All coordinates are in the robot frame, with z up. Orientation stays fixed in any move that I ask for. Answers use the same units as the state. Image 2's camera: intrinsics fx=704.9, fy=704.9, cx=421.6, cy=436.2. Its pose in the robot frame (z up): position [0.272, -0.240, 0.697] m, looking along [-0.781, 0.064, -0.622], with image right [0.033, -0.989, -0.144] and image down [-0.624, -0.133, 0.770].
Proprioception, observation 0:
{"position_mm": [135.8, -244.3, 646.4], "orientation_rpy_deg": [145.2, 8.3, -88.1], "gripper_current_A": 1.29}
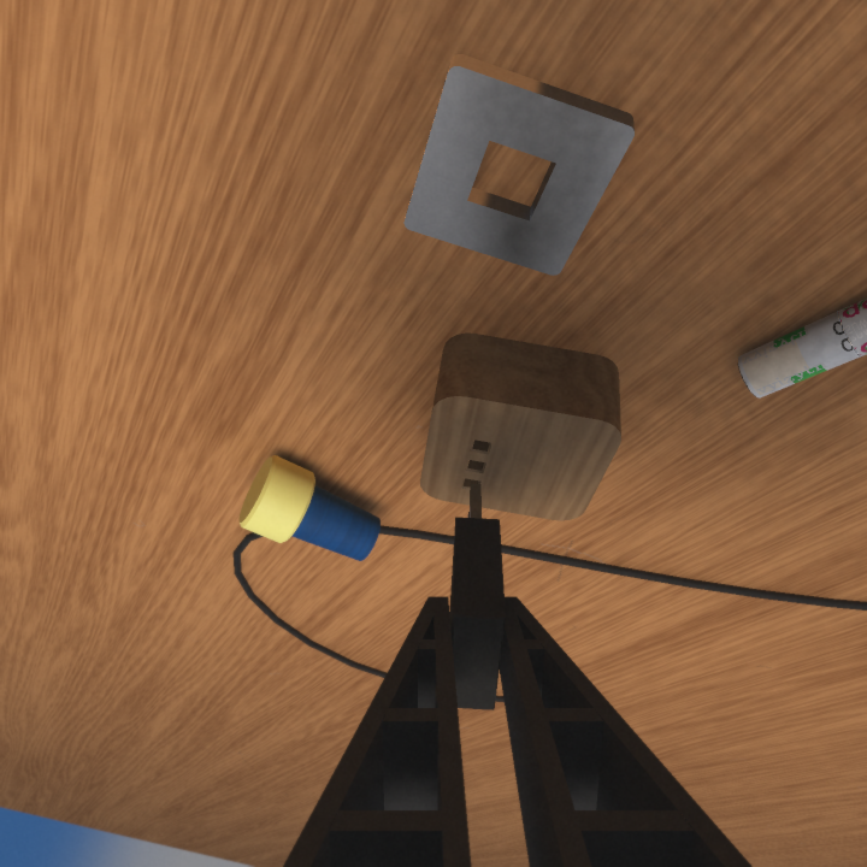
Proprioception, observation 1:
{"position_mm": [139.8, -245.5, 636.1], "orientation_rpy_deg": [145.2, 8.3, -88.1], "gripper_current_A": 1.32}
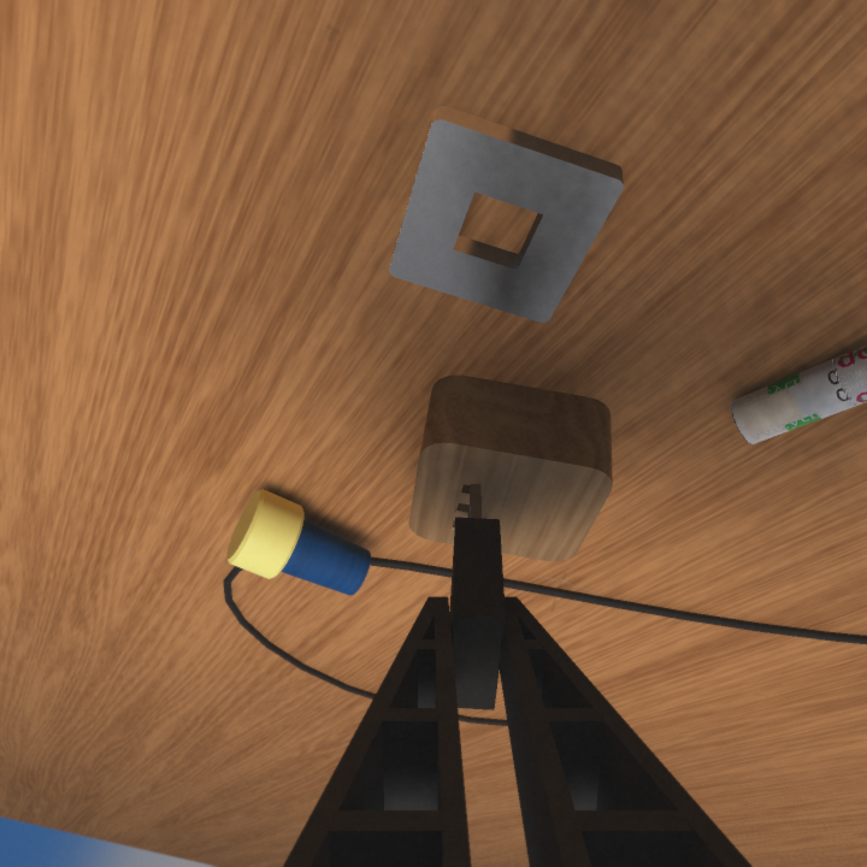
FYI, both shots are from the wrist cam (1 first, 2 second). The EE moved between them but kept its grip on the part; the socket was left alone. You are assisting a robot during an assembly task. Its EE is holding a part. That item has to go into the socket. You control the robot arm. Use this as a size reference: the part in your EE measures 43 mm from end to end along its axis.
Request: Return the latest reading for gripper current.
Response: 1.32 A
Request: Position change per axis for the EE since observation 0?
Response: [4.0, -1.2, -10.3]
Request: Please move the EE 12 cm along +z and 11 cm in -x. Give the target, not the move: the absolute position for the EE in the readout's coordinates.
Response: [29.8, -245.5, 756.1]
